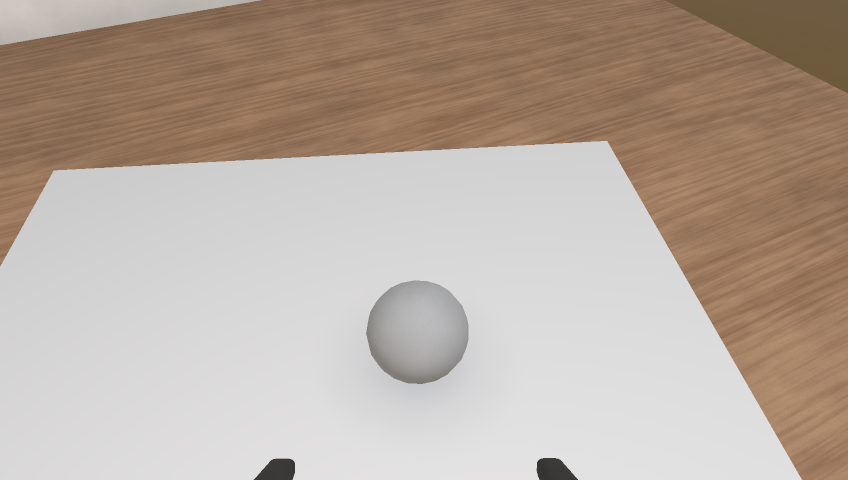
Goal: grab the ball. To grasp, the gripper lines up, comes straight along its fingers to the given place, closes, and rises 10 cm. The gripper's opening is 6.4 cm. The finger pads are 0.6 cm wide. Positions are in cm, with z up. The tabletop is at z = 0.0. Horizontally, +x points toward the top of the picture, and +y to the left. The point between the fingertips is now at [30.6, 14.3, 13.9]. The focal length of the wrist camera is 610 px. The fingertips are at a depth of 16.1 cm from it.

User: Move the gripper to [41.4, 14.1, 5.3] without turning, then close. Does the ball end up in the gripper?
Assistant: No.

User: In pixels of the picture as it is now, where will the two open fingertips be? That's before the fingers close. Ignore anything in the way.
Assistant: [356, 339] and [486, 339]

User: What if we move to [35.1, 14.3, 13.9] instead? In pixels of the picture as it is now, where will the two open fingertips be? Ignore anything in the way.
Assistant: [317, 331] and [517, 331]

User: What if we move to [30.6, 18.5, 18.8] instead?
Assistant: [65, 356] and [372, 356]

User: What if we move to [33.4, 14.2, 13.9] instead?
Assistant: [315, 377] and [529, 377]
